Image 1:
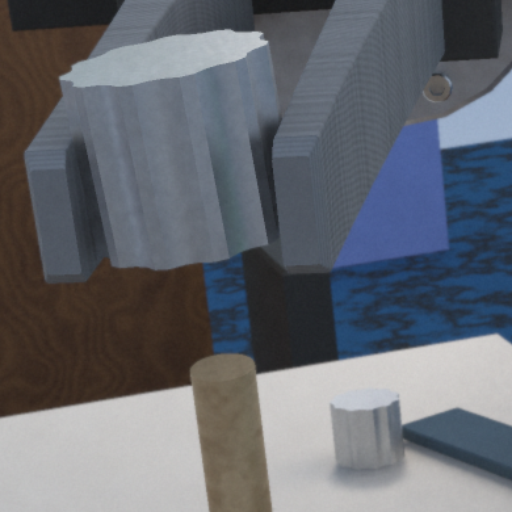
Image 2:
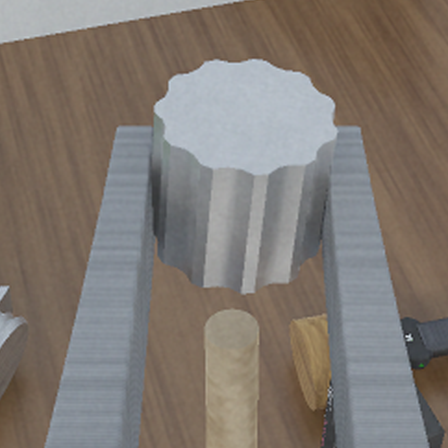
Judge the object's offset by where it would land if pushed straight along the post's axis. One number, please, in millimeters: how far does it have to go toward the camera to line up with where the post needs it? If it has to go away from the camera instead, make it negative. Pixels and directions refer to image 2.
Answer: +1.4 mm
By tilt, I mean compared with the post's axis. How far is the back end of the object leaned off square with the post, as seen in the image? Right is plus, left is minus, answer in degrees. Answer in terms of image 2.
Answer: 4°
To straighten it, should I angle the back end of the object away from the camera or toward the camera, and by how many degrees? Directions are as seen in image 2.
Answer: Away from the camera, 2 degrees
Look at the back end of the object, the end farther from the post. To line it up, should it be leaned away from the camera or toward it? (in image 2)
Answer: Away
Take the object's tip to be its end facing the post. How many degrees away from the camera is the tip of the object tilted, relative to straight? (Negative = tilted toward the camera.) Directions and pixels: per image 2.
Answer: 2°
